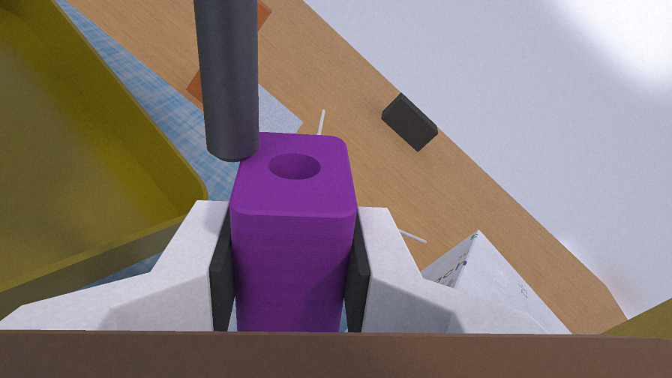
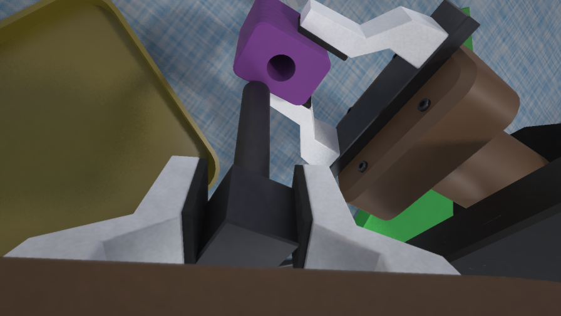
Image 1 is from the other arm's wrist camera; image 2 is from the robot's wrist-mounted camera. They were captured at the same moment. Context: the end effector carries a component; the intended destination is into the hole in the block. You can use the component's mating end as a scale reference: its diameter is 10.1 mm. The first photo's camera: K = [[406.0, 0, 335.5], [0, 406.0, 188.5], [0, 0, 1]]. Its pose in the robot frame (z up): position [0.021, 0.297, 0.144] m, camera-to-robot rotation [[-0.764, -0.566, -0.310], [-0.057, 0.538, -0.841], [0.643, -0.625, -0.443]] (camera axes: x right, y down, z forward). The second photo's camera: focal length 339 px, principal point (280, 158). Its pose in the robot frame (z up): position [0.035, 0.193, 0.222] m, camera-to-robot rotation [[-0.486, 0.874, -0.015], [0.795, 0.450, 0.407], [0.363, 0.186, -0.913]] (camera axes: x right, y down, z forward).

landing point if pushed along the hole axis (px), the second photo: (256, 90)
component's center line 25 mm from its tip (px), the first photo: (226, 21)
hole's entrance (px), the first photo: (294, 165)
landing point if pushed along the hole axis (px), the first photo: (233, 154)
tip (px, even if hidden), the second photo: (256, 90)
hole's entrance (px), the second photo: (281, 68)

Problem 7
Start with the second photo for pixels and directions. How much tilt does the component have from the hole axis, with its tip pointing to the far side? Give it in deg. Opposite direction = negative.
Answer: 0.0

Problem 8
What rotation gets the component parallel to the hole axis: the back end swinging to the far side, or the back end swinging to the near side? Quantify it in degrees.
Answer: 0.0°
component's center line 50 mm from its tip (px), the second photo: (250, 187)
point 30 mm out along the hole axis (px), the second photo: (283, 115)
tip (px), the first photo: (233, 153)

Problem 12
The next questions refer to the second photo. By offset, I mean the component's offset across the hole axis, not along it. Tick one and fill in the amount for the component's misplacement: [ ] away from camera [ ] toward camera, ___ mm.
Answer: Away from camera, 9.2 mm
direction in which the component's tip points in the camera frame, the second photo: [-0.02, -0.65, 0.76]

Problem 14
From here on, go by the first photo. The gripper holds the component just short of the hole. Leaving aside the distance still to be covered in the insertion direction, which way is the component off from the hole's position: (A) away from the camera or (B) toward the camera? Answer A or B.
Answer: A
